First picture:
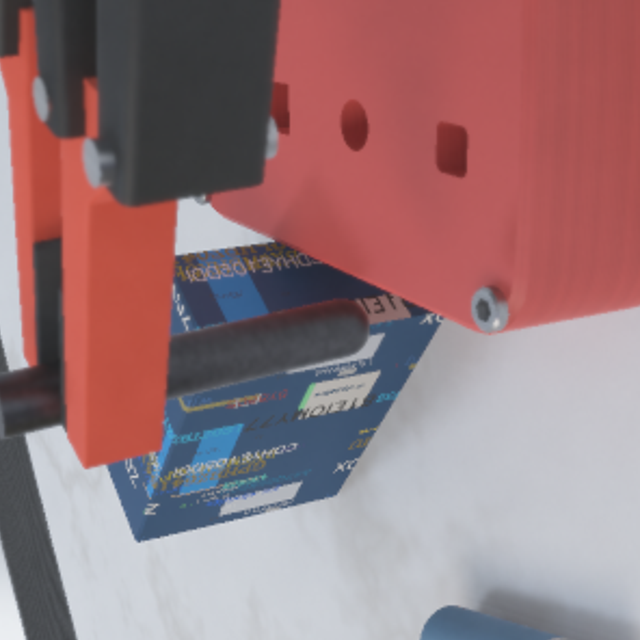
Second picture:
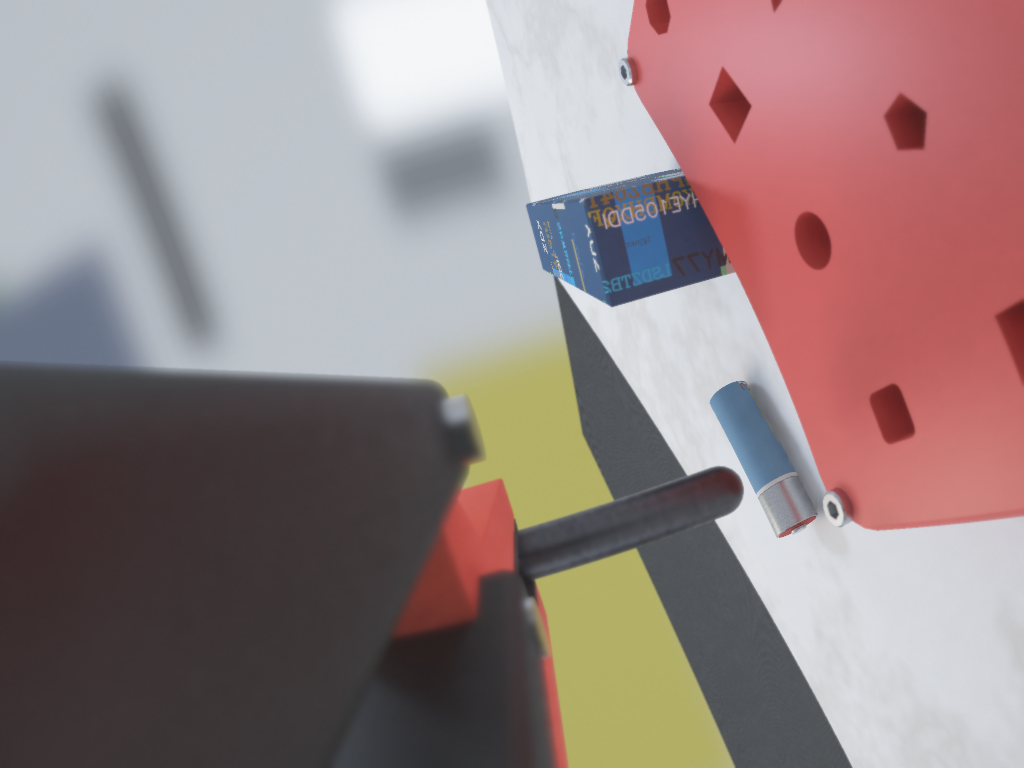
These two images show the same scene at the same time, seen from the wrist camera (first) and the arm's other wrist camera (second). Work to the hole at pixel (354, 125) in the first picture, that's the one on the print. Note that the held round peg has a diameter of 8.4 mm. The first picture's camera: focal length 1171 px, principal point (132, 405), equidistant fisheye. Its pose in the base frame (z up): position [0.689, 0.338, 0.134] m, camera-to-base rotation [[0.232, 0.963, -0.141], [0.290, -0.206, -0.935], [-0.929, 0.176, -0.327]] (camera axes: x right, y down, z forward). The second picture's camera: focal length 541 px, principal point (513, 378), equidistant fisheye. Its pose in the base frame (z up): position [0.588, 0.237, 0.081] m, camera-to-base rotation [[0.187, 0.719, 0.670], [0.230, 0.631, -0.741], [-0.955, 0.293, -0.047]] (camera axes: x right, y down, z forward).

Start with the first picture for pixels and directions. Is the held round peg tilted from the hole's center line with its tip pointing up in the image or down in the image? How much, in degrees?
Up, 3°

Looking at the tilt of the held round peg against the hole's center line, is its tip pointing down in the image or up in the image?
Up

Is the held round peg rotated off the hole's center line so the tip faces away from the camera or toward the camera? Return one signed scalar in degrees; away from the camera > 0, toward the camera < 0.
-2

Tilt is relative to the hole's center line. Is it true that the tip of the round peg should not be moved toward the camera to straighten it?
Yes

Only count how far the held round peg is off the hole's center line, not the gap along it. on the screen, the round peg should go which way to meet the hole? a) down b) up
b

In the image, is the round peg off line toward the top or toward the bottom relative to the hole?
Toward the bottom

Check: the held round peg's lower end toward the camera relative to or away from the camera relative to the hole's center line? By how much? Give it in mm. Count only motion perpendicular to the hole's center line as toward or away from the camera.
Toward, 20.8 mm

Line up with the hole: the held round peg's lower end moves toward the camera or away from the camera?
Away
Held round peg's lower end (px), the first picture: (365, 322)
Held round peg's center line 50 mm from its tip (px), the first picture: (32, 399)
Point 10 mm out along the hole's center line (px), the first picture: (301, 129)
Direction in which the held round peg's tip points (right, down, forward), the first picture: [0.93, -0.22, 0.29]
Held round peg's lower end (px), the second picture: (741, 482)
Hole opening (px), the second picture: (812, 240)
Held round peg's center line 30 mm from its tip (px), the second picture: (567, 542)
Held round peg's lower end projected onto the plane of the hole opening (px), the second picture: (814, 451)
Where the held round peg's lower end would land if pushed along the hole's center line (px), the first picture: (451, 308)

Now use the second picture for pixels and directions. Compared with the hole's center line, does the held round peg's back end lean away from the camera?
Yes

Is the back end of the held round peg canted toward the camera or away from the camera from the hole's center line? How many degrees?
Away, 3°
